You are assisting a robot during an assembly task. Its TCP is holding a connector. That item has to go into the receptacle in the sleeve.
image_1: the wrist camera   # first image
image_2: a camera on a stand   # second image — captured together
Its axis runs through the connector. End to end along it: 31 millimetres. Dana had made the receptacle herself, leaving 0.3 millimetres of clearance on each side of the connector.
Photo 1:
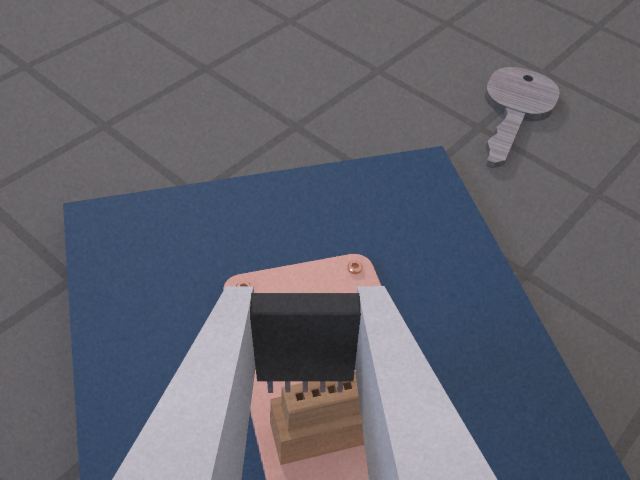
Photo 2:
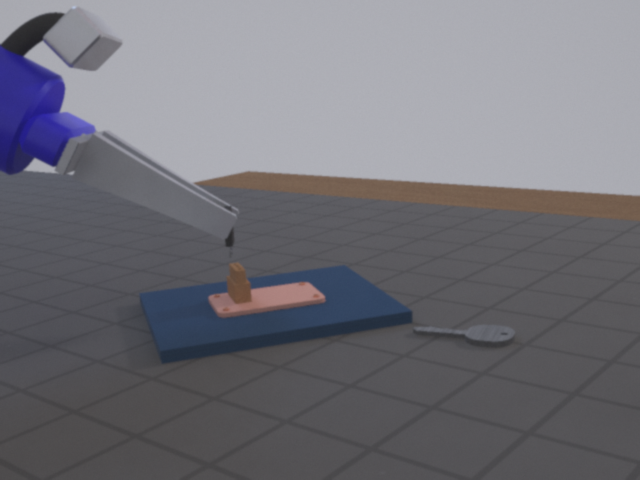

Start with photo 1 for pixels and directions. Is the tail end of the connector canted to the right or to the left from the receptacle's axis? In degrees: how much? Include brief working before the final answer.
Tip at [305, 390]
30 mm back along its center line: [305, 306]
If it were straight, that would be at [312, 305]
The difference has a component of 7.0 px to the left
At about 5.89 px/mm, that's 7.0 / 5.89 = 1.2 mm
Its tail end leans asin(1.2 / 30) = 2° that way, so its tip points to the right
=> 2° left
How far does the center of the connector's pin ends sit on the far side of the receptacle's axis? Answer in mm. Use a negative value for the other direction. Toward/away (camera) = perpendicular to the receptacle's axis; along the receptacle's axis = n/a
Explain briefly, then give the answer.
Photo 1: tip at [305, 390], receptacle at [332, 389]
Photo 2: tip at [231, 255], receptacle at [237, 266]
Let g be the gap along the axis, d the offset away from photo 1's camera, and s the offset to the right in photo 1
s ≈ -5.5 mm
In photo 1 it looks -1.1 mm out along the axis: 0.48 g + 0.88 d + 0.03 s = -1.1
In photo 2 it looks 7.2 mm out along the axis: 0.97 g - 0.05 d - 0.24 s = 7.2
Solving: g = 5.8 mm, d = -4.2 mm
=> -4.2
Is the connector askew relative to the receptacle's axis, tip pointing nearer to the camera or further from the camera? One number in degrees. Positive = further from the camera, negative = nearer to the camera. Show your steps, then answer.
If it were straight, the connector would be seen about 28° from end-on
It's seen about 27° from end-on
Its tail end leans 28 - 27 = 1° nearer to the camera, so its tip points further from the camera
=> 1
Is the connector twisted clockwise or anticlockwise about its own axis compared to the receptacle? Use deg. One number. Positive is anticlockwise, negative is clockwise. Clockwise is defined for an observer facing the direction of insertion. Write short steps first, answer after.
Across its tip, its midline runs from [268, 390] to [342, 390]
Matched to the receptacle, that would run from [269, 399] to [340, 381]
So it's rolled about 15° clockwise
=> -15
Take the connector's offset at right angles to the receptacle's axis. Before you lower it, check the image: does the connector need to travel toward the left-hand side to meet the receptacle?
No
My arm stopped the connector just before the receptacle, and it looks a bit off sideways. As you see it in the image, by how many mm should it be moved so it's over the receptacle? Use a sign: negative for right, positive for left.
-5.5 mm
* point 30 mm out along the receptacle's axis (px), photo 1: [343, 308]
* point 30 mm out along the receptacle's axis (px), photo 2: [233, 220]
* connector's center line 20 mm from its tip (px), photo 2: [228, 225]
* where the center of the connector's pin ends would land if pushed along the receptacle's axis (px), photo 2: [232, 264]
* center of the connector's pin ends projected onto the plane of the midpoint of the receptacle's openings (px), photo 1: [304, 403]
